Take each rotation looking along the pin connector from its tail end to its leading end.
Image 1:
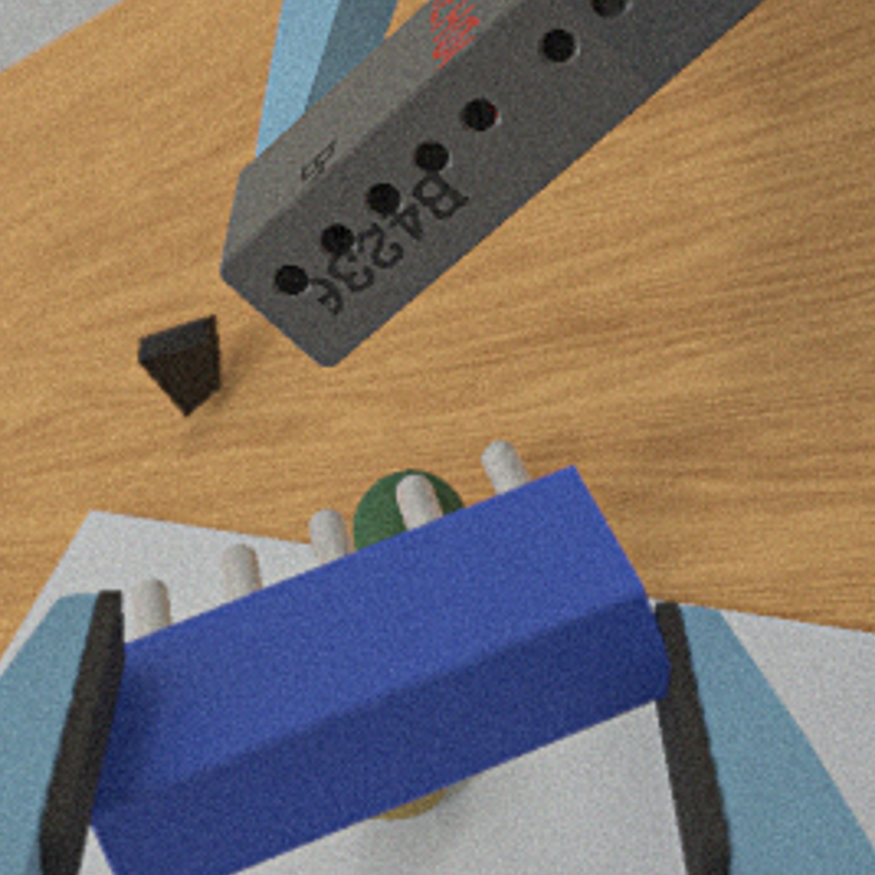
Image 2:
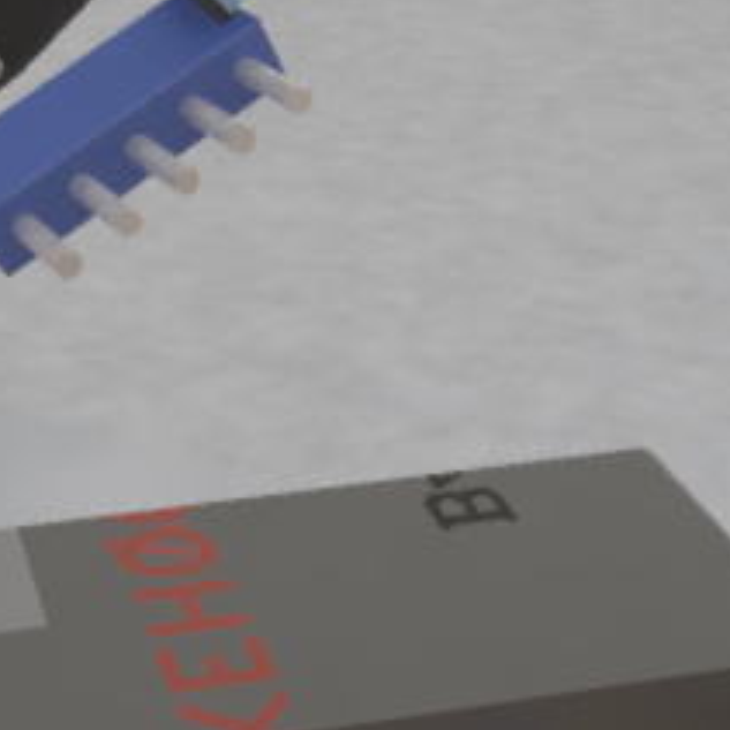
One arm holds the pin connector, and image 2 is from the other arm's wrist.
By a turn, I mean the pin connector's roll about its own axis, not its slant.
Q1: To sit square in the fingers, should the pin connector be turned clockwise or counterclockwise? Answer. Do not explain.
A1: Clockwise
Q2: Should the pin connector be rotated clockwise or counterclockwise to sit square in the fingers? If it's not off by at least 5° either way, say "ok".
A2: Clockwise
